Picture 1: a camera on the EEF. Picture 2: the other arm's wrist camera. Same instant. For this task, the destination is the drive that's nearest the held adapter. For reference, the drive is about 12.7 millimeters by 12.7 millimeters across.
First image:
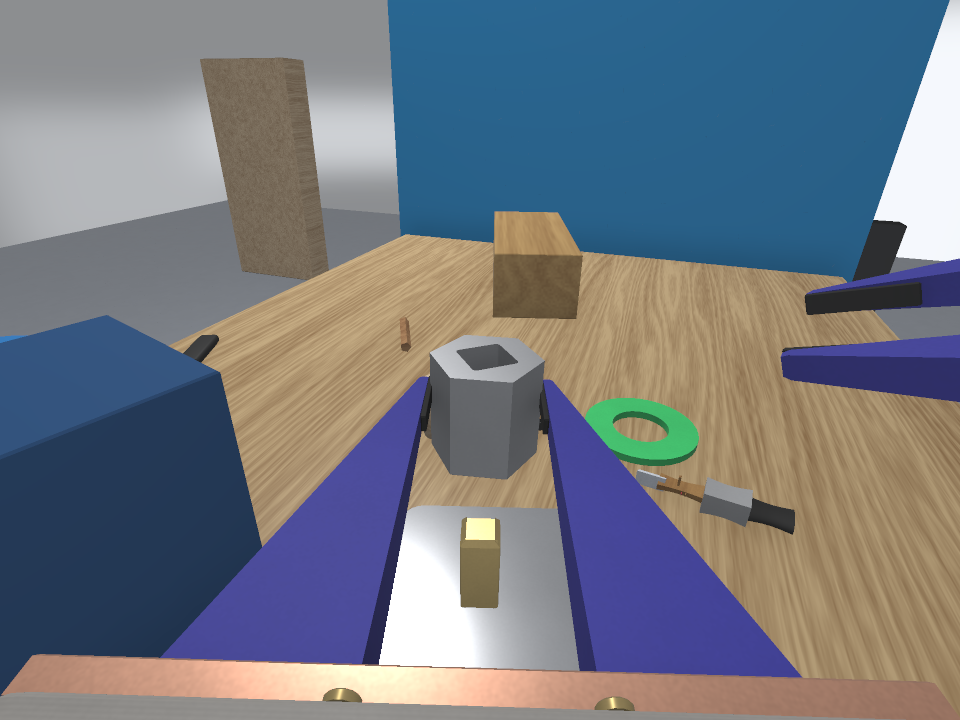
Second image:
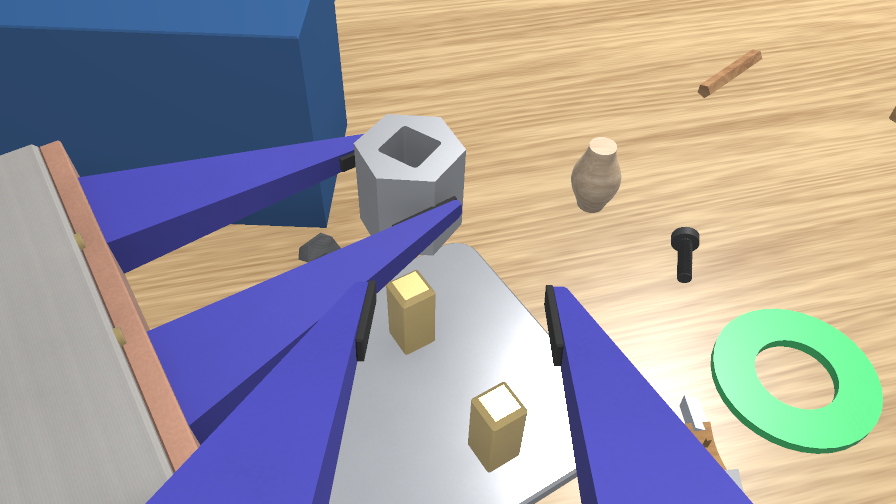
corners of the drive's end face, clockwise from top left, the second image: (389, 281), (416, 269), (431, 289), (404, 302)
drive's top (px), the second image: (410, 285)
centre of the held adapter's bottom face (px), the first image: (483, 448)
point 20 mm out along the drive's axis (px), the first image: (481, 479)
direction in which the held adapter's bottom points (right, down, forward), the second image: [-0.03, 0.65, 0.76]
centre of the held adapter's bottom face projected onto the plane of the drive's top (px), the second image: (412, 285)
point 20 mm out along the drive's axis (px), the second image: (409, 245)
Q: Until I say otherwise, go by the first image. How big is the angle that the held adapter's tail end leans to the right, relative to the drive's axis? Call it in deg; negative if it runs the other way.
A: 1
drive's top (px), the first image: (480, 528)
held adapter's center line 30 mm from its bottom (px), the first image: (486, 356)
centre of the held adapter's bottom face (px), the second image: (410, 221)
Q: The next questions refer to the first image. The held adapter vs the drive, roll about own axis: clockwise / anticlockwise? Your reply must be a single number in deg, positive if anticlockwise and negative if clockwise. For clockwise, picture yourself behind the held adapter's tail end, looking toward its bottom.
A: 25
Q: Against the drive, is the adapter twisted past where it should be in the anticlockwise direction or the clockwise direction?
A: anticlockwise
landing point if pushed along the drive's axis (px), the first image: (482, 527)
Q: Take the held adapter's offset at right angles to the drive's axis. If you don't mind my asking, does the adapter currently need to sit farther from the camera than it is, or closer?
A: closer
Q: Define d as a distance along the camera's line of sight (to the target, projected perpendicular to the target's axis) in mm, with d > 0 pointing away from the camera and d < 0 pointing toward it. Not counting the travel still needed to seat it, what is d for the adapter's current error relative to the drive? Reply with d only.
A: 0.6
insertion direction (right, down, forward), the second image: [-0.02, 0.66, 0.75]
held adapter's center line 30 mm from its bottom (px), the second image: (409, 146)
